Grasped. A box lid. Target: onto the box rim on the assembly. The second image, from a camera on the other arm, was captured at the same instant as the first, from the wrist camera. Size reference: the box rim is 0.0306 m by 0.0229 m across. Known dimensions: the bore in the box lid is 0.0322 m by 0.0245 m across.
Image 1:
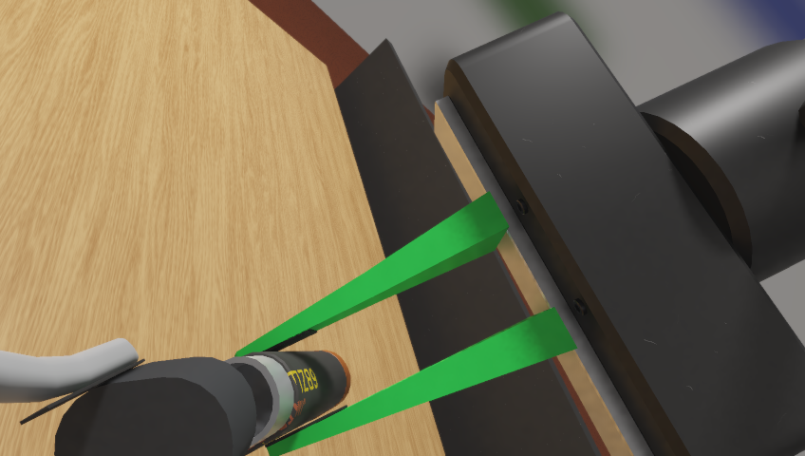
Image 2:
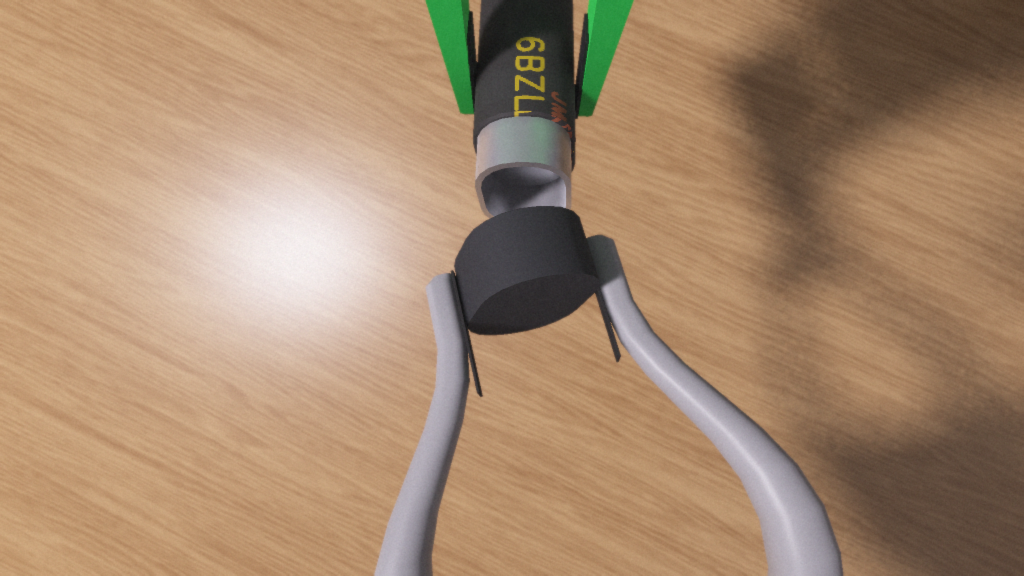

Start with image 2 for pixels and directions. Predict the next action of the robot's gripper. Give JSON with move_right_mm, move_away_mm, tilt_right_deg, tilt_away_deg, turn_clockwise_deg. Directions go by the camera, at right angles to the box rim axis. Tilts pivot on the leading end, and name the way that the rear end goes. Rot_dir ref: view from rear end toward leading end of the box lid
{"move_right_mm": 1.9, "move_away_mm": -5.4, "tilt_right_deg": -15, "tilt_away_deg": 0, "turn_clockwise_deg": -24}
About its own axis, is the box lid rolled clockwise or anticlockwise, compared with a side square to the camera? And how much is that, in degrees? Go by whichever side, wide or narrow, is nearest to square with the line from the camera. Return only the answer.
Clockwise, 25°
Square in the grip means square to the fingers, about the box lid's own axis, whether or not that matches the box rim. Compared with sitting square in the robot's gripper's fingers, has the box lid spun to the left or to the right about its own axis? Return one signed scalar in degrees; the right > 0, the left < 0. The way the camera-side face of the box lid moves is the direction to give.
24
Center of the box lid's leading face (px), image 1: (181, 417)
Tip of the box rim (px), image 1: (223, 410)
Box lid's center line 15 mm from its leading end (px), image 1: (148, 445)
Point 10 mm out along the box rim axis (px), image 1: (204, 415)
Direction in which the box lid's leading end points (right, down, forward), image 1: [-0.02, 0.02, 1.00]
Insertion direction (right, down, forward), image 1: [0.08, 0.25, 0.96]
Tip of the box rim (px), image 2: (524, 197)
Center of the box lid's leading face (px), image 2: (515, 244)
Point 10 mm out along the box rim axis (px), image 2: (523, 234)
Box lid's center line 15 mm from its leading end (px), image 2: (530, 300)
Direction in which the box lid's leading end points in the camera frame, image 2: [-0.23, -0.90, 0.36]
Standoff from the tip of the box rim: 1.02 cm
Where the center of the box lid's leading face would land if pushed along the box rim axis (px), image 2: (516, 208)
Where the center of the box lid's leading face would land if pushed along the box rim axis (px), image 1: (202, 412)
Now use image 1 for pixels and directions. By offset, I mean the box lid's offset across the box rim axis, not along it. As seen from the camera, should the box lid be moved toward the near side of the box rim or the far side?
near
